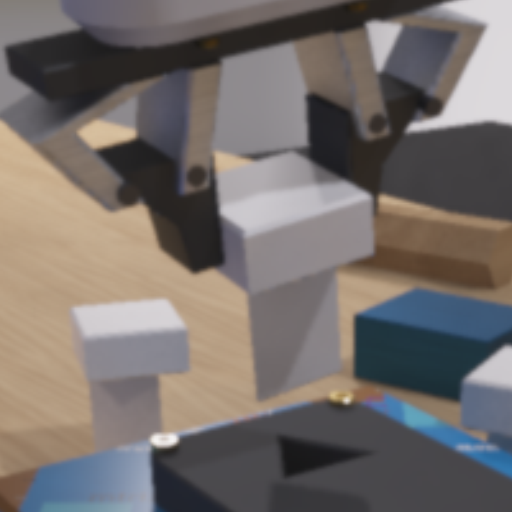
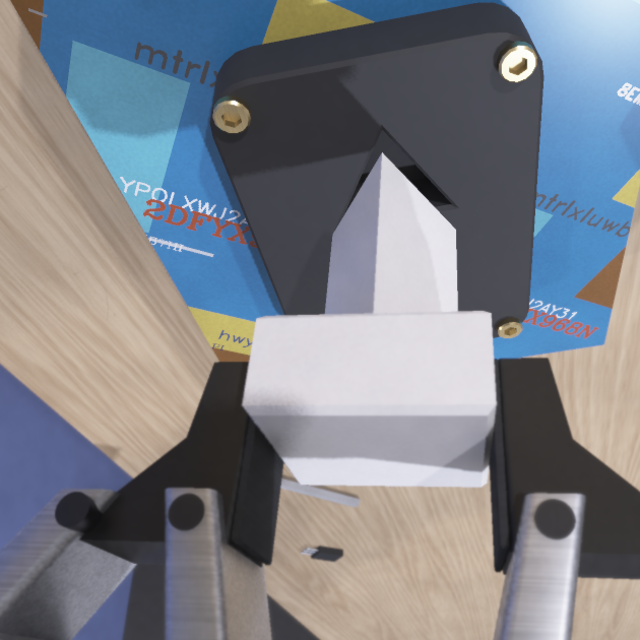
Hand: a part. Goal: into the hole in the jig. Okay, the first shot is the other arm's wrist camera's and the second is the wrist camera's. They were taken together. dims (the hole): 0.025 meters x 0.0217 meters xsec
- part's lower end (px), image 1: (285, 377)
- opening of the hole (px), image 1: (312, 454)
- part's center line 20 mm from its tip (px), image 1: (279, 302)
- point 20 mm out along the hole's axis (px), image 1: (311, 375)
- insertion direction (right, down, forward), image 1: [0.00, 0.89, 0.45]
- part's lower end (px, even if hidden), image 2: (390, 204)
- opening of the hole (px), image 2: (391, 190)
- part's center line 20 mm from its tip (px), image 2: (386, 296)
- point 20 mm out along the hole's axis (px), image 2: (402, 256)
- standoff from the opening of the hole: 1.67 cm
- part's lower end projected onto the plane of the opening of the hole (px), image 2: (382, 150)
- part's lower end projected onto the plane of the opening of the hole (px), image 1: (286, 441)
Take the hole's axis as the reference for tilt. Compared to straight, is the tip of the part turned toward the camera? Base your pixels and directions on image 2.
Yes
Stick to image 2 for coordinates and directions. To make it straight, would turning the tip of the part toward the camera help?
No
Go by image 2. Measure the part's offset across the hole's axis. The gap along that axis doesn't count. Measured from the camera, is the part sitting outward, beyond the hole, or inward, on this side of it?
Inward
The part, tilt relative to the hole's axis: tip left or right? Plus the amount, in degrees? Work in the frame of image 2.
right, 8°
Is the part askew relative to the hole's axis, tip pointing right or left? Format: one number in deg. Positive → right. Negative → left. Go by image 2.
8
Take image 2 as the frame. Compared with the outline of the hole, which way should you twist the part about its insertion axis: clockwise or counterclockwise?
Twist it counterclockwise.
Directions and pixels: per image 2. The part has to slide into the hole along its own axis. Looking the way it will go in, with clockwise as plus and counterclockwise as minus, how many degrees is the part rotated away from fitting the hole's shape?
+2°
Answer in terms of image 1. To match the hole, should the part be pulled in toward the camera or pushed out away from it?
Pulled in
